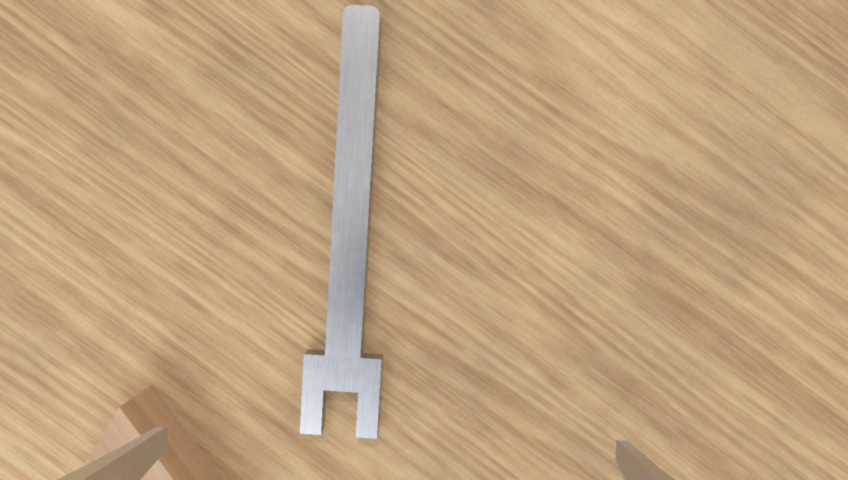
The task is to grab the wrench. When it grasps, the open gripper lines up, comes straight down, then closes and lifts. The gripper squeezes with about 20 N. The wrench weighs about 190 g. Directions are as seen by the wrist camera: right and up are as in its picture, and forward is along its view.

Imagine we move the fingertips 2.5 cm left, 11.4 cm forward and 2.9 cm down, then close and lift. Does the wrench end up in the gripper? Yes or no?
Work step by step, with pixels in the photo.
Open fingertips: (215, 423) and (473, 430)
Their height above the table: 0.6 cm
Way in: clear.
The fingers overlap it by 0.3 cm from their tips.
Width at the pads: 3.1 cm
Once gripped, the pads press on it head-on.
Weight: about 190 g
Center of mass: (350, 245), 7.6 cm horizontally from the middle of where it's gripped
The pads can hold that.
Answer: Yes
